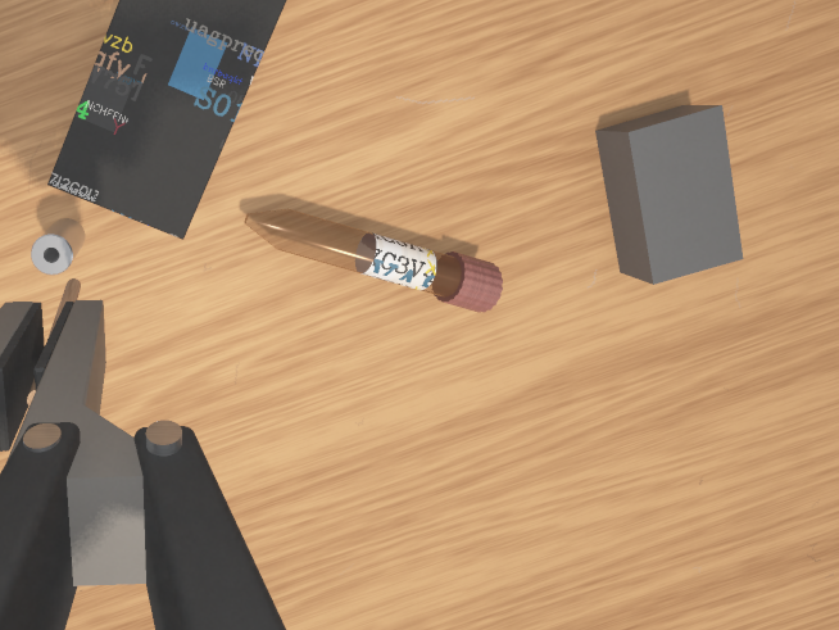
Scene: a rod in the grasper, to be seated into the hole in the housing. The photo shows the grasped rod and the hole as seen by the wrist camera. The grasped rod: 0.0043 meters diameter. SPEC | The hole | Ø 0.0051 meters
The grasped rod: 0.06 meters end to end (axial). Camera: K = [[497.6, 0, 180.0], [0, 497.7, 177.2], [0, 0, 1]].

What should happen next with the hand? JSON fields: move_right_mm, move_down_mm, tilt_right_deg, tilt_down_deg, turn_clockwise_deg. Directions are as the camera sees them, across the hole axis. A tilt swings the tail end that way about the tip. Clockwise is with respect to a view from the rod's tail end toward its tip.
{"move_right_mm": -8.9, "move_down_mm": -6.4, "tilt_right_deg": -5, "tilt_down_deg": 0, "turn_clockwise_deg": 0}
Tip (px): (73, 285)
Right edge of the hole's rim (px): (59, 255)
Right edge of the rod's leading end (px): (80, 285)
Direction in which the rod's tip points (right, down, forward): [-0.11, -0.14, 0.98]
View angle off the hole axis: 21.1°
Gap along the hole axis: 10.3 mm
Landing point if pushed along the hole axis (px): (79, 274)
